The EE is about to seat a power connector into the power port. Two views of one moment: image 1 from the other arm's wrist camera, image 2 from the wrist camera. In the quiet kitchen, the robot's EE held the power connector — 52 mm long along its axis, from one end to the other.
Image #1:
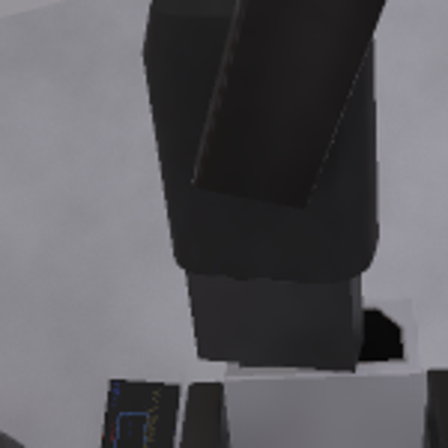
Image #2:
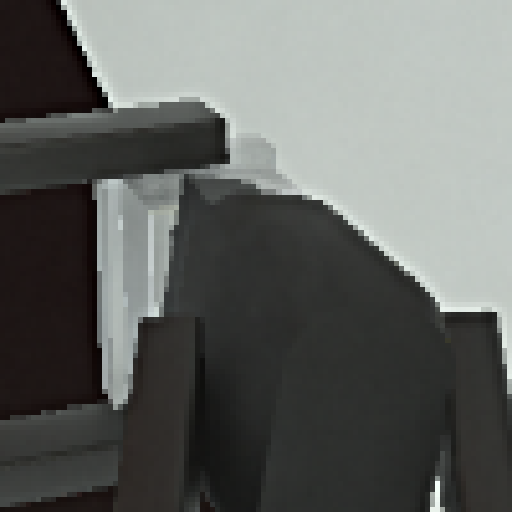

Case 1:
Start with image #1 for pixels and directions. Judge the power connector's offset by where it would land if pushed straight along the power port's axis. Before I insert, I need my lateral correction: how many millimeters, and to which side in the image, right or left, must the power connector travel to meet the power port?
5.6 mm, right

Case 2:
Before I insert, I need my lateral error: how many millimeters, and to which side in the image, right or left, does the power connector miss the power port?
5.6 mm, left

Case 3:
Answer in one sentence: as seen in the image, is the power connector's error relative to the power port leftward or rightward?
Its error is leftward.

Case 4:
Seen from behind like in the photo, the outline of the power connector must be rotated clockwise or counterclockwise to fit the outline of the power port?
counterclockwise
